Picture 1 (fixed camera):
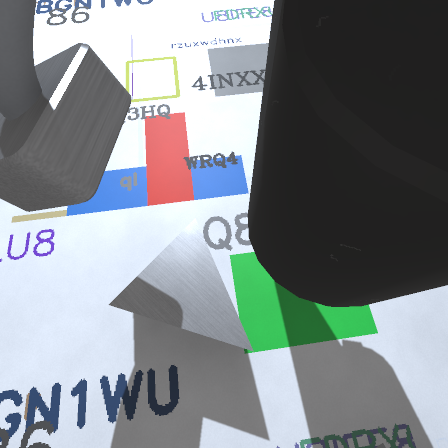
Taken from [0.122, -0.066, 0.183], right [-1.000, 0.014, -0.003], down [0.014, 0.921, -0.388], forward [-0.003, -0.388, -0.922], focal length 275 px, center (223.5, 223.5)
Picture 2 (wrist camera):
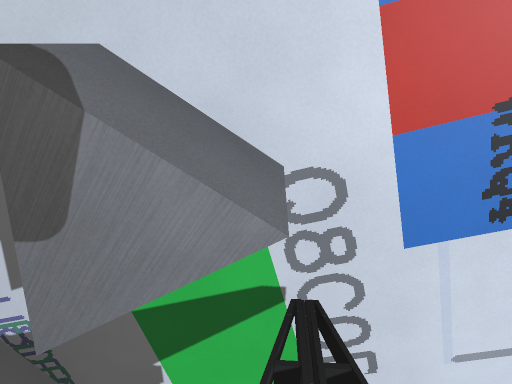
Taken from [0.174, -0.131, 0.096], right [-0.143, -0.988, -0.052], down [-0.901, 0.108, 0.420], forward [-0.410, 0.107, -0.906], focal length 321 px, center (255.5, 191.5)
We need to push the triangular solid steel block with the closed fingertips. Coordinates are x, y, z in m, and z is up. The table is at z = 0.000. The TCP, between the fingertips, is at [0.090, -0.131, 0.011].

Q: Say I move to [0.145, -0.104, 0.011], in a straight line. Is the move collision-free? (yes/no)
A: no

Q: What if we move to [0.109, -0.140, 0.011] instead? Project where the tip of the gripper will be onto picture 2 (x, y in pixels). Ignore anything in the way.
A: [327, 261]

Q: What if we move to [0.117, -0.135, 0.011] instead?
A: [310, 240]

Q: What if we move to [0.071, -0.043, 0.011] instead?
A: [85, 358]

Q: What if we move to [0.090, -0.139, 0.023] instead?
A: [332, 333]
